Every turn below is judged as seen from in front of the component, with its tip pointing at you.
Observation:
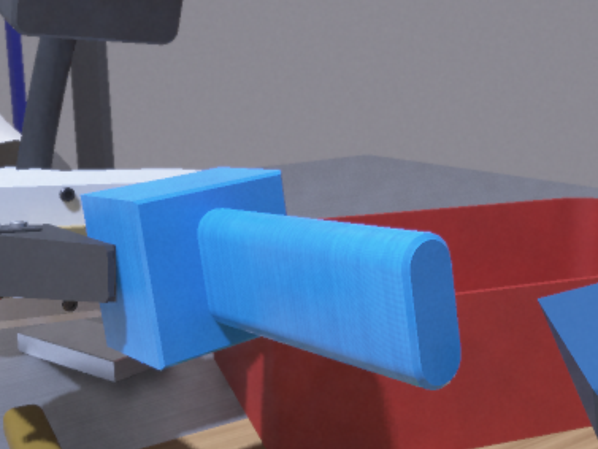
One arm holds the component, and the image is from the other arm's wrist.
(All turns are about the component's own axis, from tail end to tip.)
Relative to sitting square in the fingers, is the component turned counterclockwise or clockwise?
Counterclockwise
